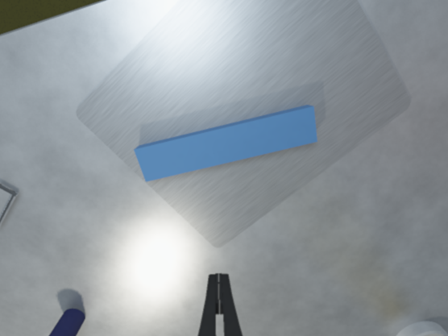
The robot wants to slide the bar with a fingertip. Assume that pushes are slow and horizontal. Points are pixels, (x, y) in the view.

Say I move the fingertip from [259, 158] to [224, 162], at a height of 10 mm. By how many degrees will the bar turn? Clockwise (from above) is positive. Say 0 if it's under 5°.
0
